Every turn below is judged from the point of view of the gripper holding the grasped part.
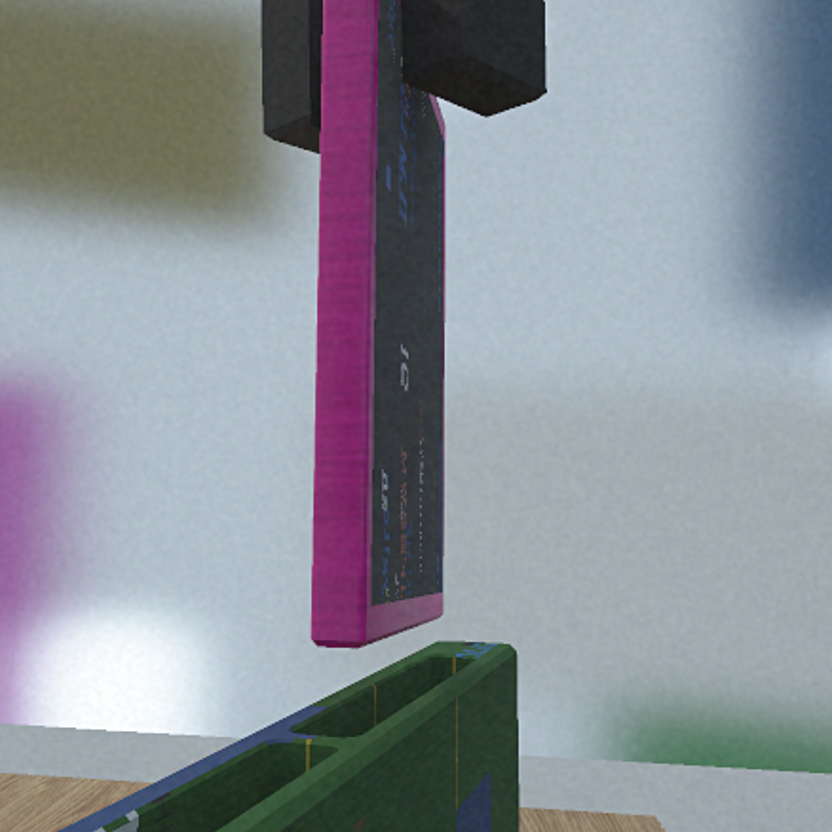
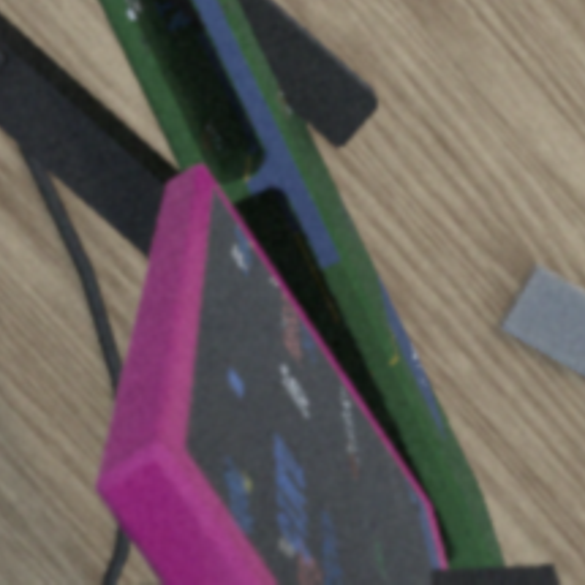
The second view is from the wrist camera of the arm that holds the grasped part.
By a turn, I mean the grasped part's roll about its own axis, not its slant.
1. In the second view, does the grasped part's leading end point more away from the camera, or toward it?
away
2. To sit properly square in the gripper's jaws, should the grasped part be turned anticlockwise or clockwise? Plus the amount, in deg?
30.9° clockwise
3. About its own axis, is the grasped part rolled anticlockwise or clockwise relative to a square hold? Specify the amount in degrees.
30.9° anticlockwise
